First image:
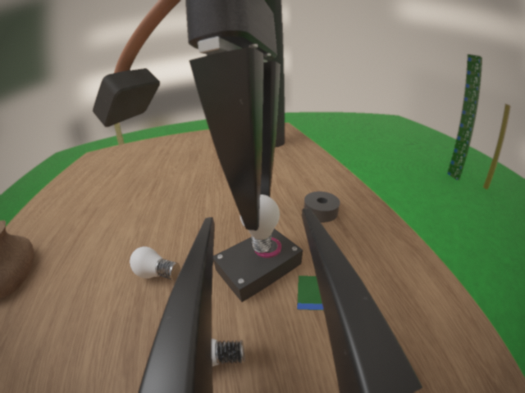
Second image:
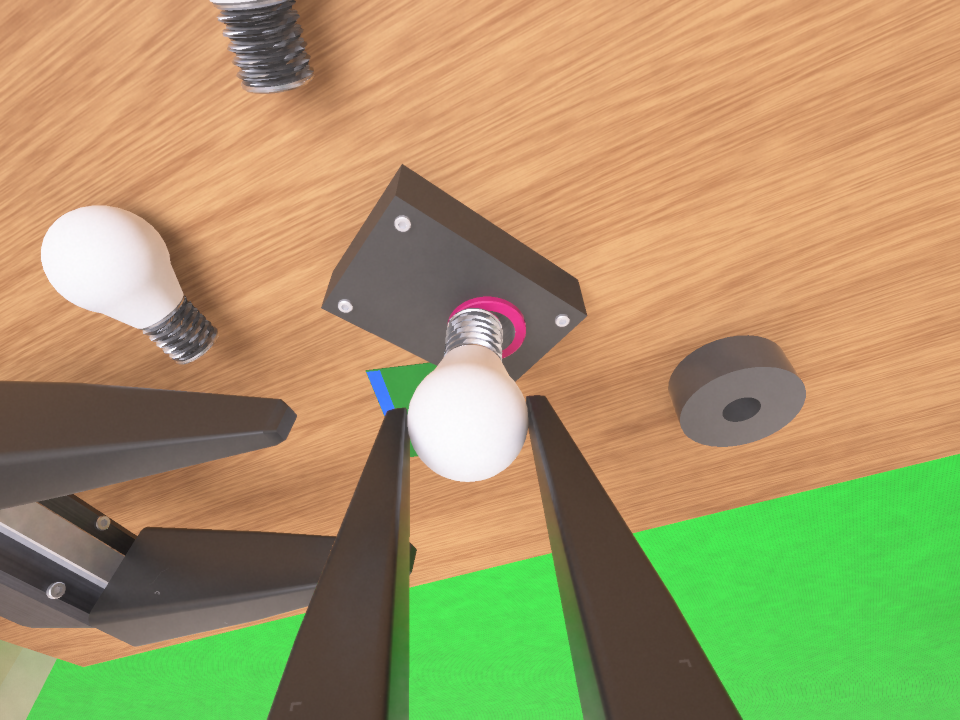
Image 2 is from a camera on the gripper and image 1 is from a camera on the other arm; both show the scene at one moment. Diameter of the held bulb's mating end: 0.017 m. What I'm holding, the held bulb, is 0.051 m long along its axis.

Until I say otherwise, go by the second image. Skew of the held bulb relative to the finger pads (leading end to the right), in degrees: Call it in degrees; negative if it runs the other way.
7.4

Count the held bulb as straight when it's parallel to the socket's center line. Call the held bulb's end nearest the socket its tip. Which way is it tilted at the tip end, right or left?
right

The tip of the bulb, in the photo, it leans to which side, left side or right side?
right

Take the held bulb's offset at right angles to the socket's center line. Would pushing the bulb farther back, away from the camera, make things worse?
No

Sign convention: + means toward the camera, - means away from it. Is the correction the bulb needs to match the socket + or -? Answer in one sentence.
The correction is -.
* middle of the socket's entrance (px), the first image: (267, 245)
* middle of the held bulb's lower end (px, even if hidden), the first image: (262, 246)
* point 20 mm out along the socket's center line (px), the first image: (267, 228)
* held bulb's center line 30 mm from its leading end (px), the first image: (260, 220)
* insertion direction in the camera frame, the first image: [0.04, 0.85, 0.52]
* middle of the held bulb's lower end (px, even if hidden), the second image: (475, 328)
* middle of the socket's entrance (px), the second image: (486, 333)
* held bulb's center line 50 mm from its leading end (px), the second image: (464, 465)
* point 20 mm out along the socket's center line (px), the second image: (488, 379)
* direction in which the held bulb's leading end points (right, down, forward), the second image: [0.05, -0.69, 0.72]
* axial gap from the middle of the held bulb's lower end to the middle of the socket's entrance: 2 mm
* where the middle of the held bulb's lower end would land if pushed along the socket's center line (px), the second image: (475, 323)
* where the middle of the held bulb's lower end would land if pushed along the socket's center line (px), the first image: (262, 247)
